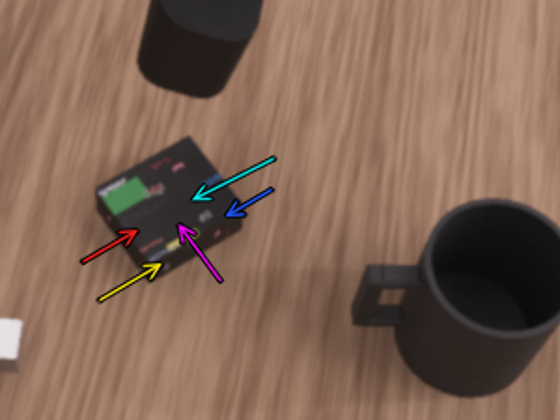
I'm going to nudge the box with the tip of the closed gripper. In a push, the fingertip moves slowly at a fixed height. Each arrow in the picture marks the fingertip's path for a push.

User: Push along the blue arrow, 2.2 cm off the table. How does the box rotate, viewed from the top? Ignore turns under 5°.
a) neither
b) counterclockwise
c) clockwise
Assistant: c
